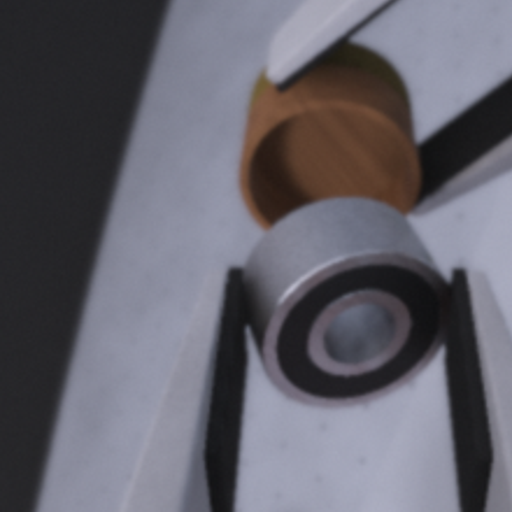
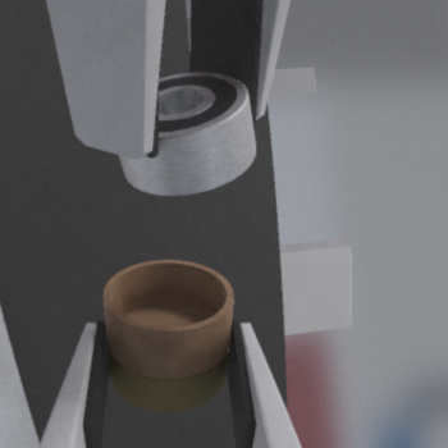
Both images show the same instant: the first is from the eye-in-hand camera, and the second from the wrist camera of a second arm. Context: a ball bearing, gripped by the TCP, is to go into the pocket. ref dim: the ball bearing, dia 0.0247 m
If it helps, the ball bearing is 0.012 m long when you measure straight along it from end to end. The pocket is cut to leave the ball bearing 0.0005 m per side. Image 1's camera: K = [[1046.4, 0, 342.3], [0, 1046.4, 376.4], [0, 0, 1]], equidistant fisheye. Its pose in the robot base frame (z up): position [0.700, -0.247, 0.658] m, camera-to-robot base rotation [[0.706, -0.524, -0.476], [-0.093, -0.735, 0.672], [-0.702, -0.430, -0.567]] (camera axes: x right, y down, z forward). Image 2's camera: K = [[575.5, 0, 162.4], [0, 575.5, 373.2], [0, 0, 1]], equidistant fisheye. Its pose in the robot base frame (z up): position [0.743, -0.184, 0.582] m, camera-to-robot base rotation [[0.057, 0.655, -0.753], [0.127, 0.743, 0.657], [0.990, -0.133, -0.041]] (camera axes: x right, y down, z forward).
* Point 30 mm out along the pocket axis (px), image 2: (169, 162)
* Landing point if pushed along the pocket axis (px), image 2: (185, 302)
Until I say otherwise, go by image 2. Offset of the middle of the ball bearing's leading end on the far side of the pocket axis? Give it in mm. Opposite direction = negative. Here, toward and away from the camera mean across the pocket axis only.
-4
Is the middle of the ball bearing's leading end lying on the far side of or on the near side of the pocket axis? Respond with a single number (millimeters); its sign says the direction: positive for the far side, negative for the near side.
-4
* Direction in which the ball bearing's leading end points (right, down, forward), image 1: [-0.30, -0.66, 0.69]
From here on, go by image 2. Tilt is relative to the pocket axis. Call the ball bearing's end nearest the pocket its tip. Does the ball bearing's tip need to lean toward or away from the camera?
It needs to lean toward the camera.
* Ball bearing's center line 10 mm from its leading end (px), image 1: (356, 326)
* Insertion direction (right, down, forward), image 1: [0.00, -0.67, 0.74]
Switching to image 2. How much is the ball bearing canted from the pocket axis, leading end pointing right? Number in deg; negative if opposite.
12
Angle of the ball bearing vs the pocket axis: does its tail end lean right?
No
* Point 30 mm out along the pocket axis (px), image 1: (327, 297)
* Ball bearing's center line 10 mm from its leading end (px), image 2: (178, 109)
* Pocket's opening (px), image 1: (329, 180)
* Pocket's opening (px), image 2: (168, 292)
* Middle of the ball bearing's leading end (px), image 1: (332, 278)
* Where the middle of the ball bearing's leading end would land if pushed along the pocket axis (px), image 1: (333, 150)
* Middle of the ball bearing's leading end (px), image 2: (189, 155)
